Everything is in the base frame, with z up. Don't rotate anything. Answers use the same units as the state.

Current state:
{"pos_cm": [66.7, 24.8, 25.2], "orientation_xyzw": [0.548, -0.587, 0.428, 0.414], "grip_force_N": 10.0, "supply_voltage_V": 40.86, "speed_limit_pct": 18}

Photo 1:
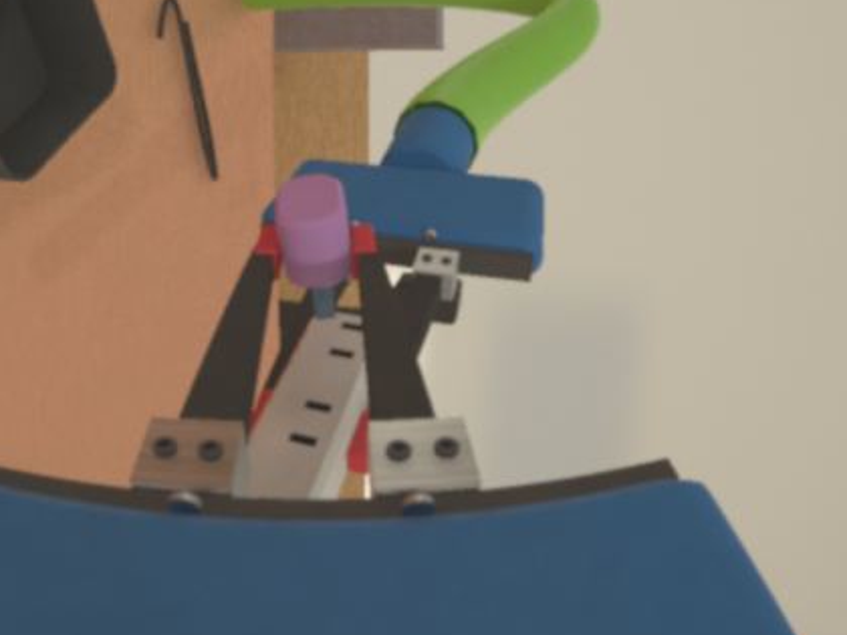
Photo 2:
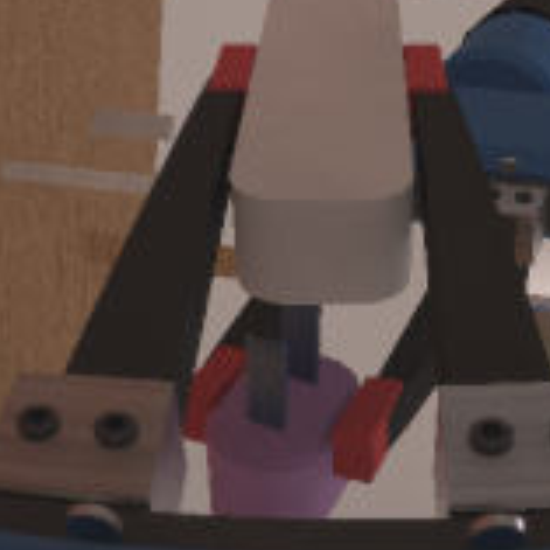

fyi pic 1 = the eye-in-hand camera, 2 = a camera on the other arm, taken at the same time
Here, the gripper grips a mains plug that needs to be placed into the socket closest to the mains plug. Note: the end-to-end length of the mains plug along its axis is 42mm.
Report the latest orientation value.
[0.548, -0.587, 0.428, 0.414]
